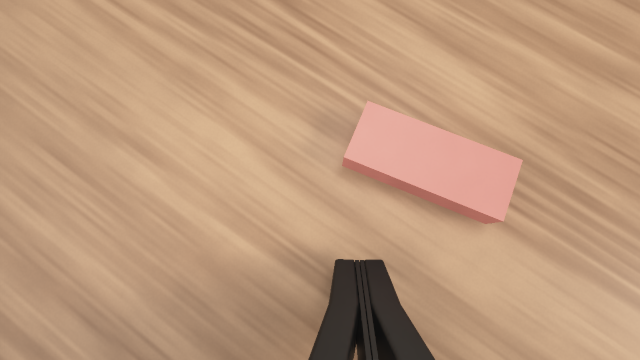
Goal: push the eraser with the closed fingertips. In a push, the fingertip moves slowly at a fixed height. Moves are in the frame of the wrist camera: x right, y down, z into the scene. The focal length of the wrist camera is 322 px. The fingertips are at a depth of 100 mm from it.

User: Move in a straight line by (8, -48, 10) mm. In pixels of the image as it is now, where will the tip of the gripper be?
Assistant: (376, 129)

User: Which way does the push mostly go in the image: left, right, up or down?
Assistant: up

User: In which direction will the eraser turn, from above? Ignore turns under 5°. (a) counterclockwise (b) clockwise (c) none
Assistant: b

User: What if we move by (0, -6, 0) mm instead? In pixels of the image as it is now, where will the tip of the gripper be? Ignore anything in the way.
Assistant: (359, 259)

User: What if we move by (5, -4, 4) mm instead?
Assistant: (371, 265)
